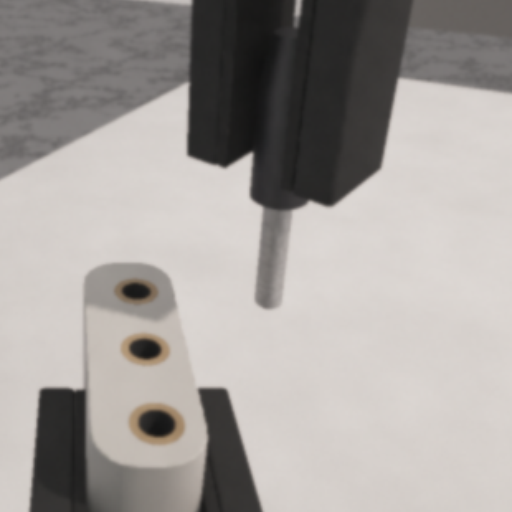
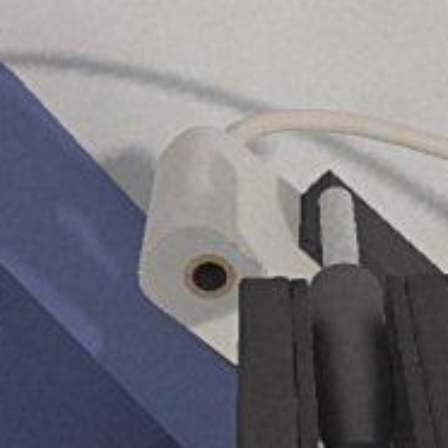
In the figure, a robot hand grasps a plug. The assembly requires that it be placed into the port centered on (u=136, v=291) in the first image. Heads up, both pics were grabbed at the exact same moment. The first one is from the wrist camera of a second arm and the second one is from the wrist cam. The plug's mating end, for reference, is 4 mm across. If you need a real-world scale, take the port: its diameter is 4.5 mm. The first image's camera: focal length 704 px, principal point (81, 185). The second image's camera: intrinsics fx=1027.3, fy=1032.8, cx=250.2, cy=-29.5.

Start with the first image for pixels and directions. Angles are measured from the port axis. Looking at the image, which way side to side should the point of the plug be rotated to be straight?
Left
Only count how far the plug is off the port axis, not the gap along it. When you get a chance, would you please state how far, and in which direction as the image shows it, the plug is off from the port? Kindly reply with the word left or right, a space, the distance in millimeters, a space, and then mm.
right 19.5 mm
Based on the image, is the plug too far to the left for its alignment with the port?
No
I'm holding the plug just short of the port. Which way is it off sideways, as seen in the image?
Right.
